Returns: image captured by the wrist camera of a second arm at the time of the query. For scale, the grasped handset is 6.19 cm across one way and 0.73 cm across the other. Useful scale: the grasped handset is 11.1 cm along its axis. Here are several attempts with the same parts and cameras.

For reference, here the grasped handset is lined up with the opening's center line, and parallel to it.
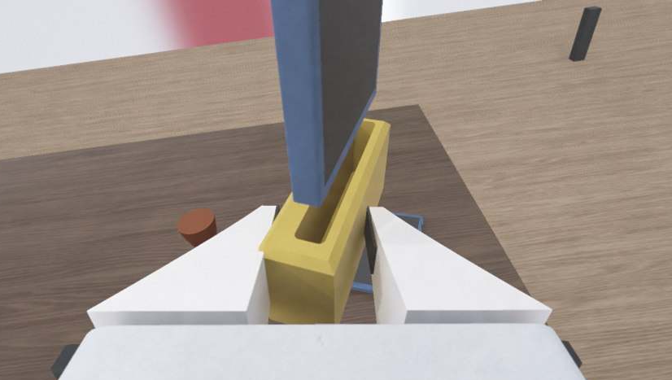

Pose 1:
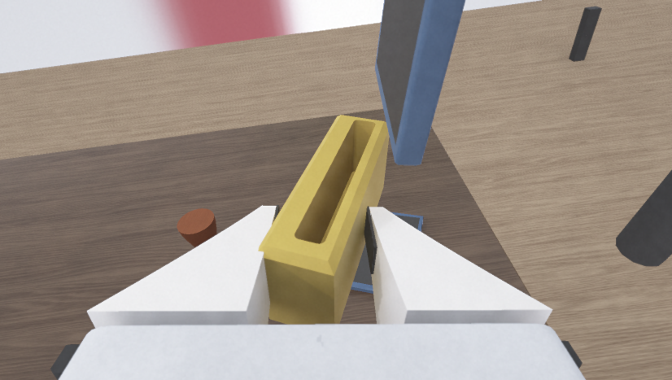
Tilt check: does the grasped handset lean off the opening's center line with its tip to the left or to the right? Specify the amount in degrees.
3 degrees left
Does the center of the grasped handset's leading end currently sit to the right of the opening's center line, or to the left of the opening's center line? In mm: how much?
15 mm right
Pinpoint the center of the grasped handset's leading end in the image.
[393, 110]
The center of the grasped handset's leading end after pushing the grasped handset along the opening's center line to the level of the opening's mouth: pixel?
[389, 139]

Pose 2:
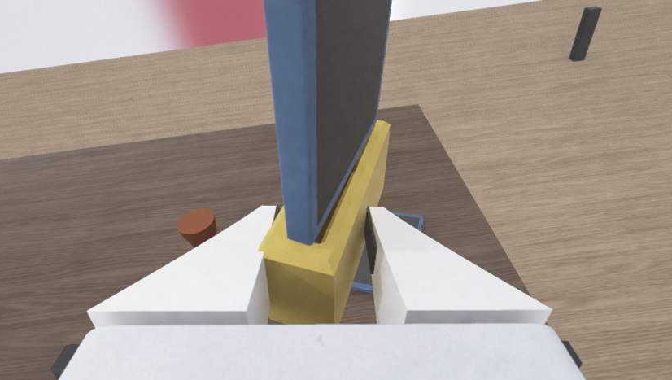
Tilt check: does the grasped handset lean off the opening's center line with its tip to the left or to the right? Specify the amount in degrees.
2 degrees left
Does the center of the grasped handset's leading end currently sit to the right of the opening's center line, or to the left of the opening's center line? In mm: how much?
1 mm left
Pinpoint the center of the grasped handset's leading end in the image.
[339, 172]
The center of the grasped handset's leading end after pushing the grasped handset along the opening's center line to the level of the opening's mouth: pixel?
[339, 175]
